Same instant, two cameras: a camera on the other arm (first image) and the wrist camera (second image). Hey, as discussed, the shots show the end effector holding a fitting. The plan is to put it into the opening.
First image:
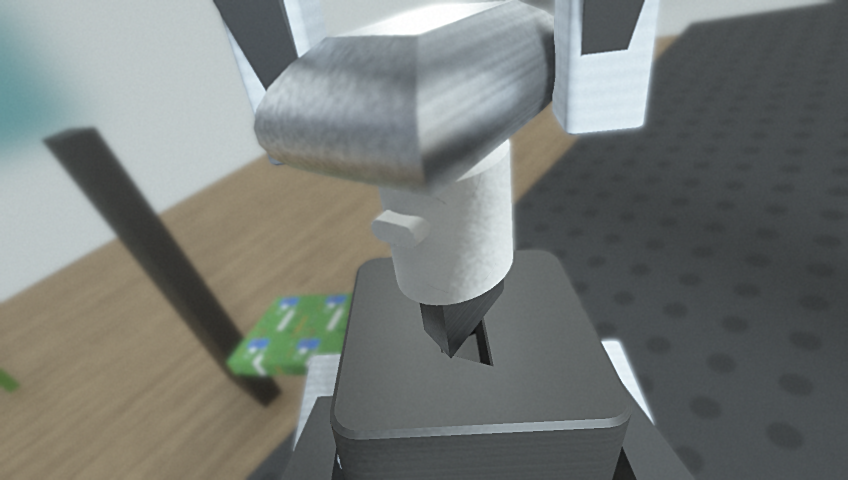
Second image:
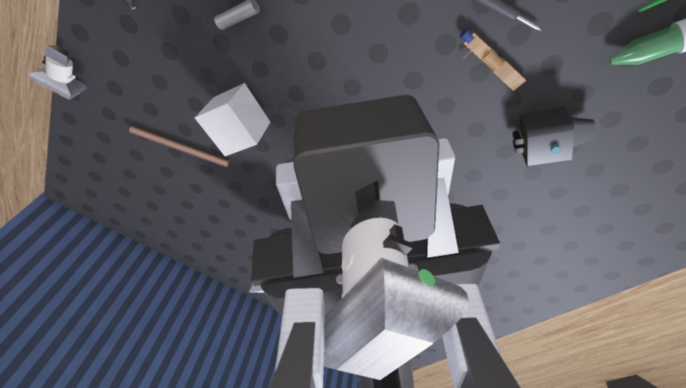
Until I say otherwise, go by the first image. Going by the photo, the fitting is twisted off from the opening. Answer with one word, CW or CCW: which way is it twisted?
CW
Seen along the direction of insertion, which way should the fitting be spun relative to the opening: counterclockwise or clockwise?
It should be spun counterclockwise.
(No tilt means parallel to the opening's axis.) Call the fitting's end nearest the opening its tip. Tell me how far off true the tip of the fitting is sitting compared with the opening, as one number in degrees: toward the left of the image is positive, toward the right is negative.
-5°
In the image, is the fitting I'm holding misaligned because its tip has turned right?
Yes
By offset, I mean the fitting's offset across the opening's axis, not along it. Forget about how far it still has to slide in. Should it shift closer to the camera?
No
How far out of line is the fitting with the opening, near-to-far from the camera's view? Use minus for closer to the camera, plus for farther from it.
-2 mm
